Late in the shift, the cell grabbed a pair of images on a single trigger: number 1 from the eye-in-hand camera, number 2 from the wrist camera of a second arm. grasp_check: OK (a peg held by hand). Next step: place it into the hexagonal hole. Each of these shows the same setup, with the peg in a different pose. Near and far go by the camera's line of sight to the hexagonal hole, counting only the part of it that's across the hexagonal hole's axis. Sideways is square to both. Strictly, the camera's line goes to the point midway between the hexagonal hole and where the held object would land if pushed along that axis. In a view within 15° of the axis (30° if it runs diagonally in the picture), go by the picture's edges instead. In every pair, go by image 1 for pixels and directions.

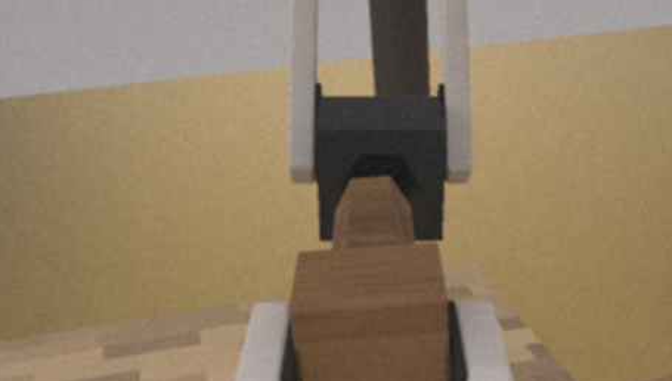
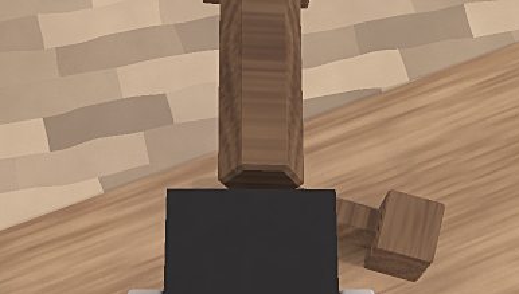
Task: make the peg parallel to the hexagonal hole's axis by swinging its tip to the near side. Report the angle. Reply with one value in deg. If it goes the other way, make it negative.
0.0
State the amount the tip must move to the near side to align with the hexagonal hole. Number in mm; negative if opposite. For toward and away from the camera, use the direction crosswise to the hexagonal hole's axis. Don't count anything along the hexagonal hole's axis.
2.5
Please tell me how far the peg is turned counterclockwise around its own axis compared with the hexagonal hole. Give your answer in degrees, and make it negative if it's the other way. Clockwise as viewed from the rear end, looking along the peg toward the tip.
4.2
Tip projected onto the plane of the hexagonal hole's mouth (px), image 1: [372, 195]

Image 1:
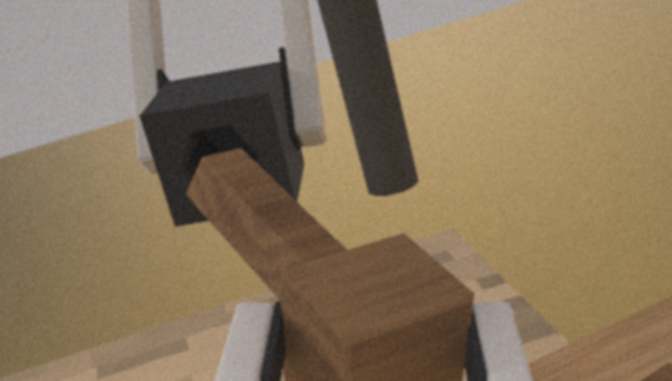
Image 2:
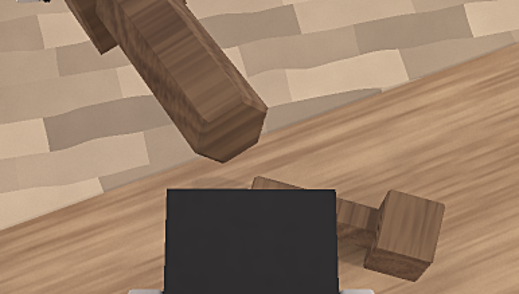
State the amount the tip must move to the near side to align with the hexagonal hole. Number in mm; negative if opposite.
-3.5
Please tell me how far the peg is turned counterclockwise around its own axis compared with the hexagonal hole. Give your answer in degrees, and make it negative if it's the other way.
-10.1
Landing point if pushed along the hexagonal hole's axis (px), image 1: [233, 156]

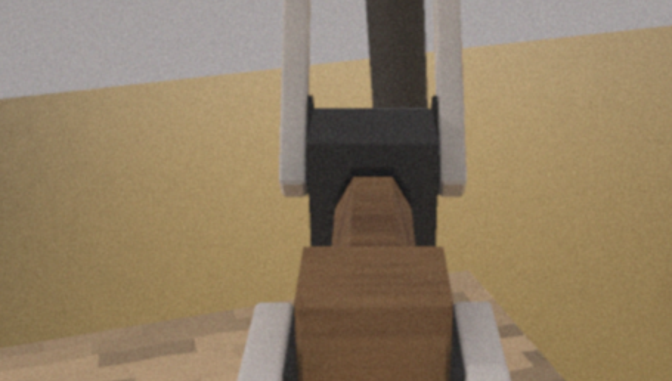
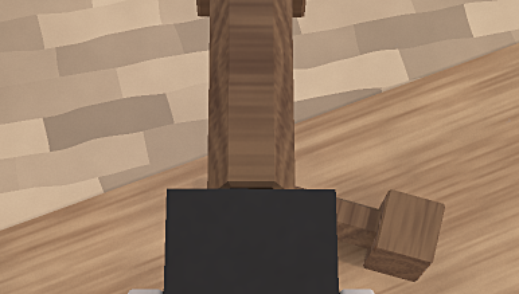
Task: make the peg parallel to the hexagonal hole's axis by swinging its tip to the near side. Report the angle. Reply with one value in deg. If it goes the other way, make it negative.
0.0
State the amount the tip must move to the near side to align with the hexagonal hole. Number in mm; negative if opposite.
0.0
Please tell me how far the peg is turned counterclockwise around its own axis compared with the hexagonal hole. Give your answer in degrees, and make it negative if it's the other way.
0.0
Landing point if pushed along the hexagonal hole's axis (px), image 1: [373, 201]

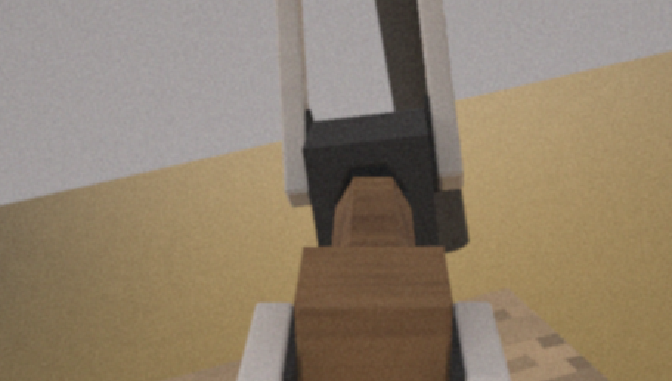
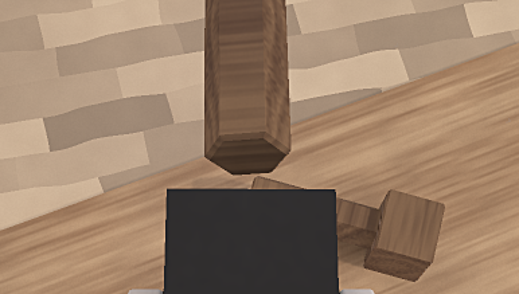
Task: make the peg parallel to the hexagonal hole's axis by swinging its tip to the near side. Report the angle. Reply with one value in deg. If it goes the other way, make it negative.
-3.3
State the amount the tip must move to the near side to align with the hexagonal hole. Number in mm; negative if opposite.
-1.9
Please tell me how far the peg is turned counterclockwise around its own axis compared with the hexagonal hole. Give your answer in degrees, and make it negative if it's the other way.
-7.0
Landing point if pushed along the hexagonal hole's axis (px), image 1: [374, 192]
